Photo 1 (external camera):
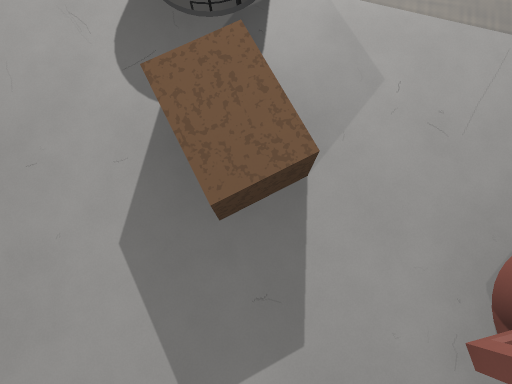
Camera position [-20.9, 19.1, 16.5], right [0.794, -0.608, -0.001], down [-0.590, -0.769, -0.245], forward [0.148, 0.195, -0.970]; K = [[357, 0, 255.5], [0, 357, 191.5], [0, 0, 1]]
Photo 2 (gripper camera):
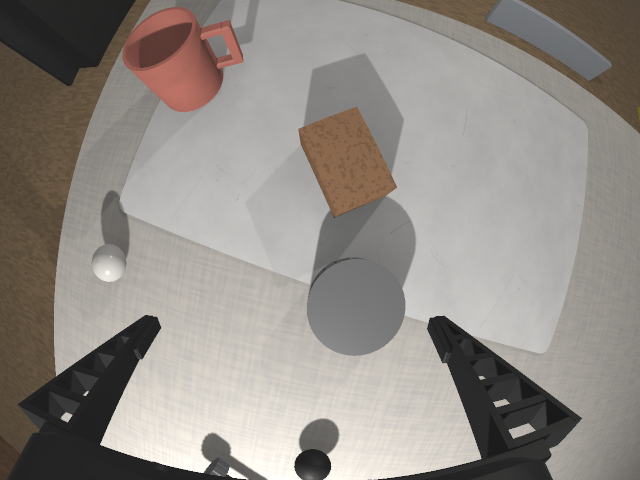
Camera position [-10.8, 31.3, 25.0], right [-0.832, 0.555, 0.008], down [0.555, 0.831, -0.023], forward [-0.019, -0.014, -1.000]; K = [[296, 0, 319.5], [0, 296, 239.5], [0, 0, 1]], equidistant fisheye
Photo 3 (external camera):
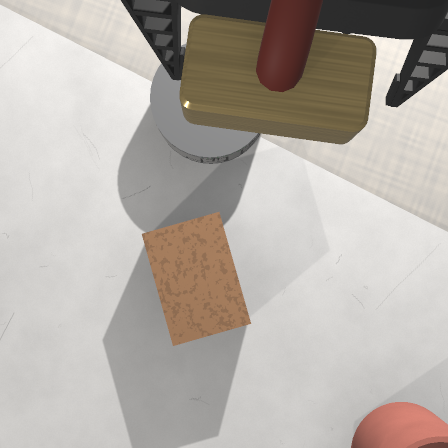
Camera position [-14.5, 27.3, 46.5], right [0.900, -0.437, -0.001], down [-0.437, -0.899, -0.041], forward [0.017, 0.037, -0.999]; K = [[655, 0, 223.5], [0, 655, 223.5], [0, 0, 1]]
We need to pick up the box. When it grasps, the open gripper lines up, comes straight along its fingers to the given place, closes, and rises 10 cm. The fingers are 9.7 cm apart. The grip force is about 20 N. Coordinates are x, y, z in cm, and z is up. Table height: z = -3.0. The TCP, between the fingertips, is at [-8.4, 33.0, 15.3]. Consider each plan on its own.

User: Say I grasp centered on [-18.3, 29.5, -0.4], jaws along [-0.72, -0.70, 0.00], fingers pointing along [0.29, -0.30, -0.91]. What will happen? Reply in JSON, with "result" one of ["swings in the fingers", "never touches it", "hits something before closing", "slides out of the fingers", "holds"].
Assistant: {"result": "slides out of the fingers"}

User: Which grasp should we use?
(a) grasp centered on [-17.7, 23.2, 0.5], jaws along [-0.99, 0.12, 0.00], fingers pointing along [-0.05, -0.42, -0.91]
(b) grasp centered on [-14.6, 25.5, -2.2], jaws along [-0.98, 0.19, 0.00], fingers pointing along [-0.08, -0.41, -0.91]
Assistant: (a)

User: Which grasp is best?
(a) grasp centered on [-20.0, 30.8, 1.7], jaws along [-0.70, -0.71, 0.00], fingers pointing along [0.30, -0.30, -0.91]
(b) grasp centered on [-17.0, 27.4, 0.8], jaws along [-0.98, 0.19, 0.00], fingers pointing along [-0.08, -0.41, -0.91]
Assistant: (b)

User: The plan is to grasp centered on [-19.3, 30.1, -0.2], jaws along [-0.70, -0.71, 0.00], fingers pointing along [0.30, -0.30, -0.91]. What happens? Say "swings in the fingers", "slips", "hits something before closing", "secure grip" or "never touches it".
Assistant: slips

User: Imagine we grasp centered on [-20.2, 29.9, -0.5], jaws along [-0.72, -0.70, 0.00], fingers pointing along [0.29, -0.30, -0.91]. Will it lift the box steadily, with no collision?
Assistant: No

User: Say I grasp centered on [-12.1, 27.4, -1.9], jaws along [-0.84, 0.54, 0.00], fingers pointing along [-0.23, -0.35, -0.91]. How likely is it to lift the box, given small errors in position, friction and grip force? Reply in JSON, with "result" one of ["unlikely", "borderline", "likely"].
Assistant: {"result": "unlikely"}

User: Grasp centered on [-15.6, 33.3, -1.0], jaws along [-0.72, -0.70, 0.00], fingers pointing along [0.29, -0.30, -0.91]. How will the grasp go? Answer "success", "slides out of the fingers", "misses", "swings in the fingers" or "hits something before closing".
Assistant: hits something before closing

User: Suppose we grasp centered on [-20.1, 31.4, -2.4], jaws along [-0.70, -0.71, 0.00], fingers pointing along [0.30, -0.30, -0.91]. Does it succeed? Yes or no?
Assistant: No

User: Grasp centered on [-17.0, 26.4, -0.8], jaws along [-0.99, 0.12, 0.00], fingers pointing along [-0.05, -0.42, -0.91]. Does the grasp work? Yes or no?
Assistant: Yes

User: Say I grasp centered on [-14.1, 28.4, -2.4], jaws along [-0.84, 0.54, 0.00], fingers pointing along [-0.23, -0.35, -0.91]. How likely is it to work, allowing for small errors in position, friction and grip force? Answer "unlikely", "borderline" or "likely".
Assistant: unlikely

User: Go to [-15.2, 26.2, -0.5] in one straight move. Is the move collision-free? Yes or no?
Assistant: No
